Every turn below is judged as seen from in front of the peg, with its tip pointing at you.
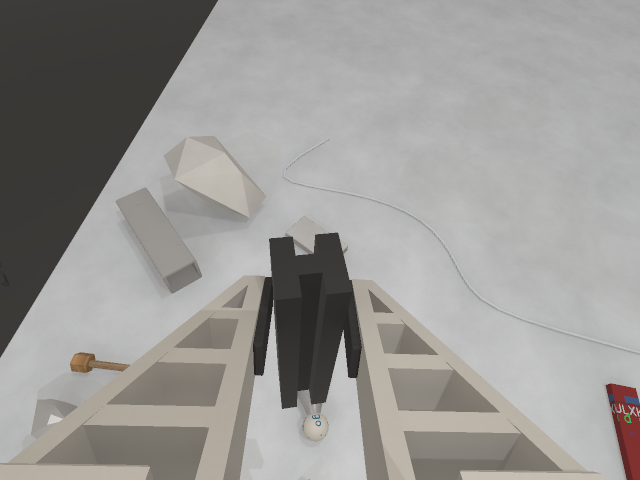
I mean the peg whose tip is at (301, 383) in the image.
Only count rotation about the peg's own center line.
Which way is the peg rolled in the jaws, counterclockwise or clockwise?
Clockwise

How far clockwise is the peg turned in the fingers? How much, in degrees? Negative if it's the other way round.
9
